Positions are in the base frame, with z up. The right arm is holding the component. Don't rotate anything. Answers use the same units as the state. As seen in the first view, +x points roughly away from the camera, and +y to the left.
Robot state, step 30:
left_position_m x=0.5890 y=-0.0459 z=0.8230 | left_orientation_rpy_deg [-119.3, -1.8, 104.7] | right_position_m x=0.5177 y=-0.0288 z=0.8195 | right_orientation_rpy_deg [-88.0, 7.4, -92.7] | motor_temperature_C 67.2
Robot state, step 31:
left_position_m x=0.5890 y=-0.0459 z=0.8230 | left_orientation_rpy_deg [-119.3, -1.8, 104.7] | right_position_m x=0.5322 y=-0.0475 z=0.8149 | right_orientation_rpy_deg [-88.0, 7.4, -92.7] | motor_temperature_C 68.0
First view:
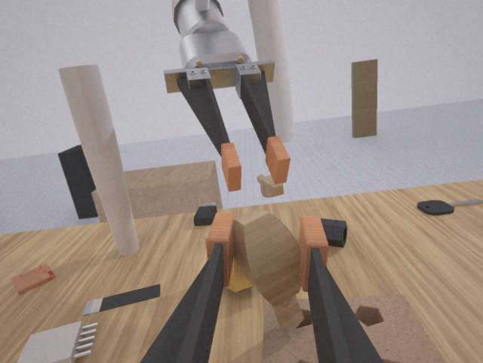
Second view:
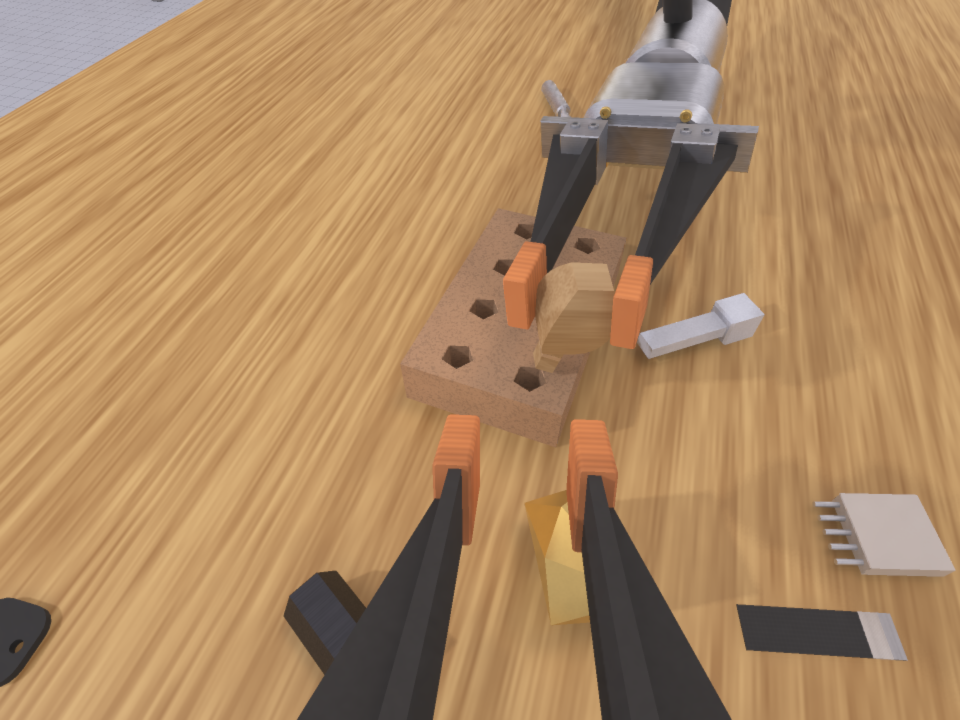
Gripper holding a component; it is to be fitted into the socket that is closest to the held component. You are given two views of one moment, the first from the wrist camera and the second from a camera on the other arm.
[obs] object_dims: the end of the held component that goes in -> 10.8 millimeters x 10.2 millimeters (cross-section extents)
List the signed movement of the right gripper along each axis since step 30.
x=0.0145 y=-0.0187 z=-0.0046

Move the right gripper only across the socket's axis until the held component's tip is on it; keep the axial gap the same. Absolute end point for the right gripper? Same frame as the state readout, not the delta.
x=0.5384 y=-0.0515 z=0.8149

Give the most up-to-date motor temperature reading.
68.0 C

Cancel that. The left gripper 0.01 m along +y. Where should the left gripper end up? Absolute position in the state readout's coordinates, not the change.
x=0.5890 y=-0.0359 z=0.8230
